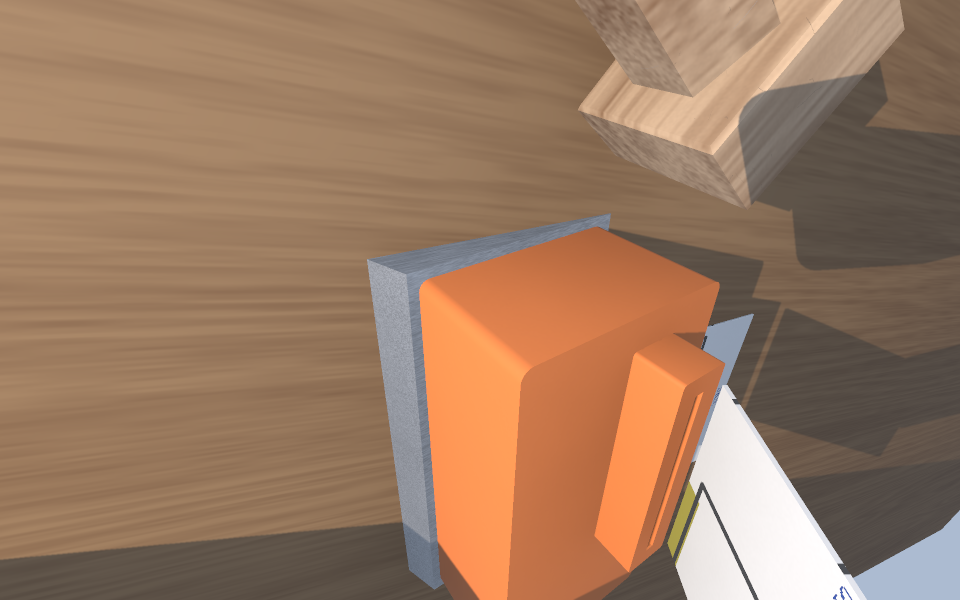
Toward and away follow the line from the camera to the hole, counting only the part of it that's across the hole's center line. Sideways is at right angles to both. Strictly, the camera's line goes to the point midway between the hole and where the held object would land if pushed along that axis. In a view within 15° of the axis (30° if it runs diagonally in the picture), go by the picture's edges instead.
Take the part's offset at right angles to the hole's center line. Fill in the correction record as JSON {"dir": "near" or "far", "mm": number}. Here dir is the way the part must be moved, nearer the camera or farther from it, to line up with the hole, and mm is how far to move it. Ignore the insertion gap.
{"dir": "far", "mm": 5.1}
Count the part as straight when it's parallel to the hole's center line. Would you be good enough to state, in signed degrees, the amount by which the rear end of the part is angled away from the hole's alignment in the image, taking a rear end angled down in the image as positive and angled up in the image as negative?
+25°
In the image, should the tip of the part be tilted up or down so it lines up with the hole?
down
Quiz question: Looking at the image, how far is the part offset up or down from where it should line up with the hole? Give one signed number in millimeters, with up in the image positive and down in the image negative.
+4.5 mm
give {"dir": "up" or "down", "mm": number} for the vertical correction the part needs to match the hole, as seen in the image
{"dir": "down", "mm": 4.5}
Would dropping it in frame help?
Yes
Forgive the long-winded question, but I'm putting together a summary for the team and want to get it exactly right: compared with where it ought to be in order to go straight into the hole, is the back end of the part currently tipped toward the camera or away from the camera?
Toward
